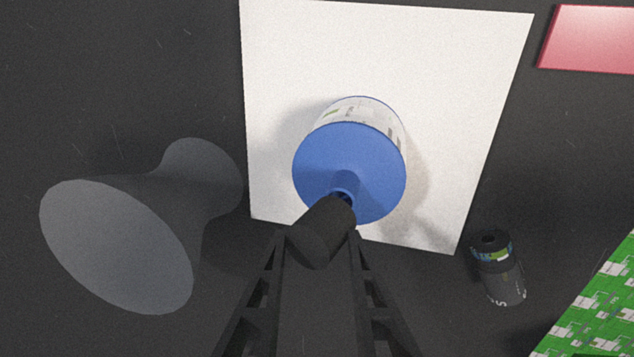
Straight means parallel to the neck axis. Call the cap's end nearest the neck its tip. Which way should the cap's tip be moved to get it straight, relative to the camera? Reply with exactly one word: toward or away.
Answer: away

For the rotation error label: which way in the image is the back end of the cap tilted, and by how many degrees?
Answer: Left, 17°
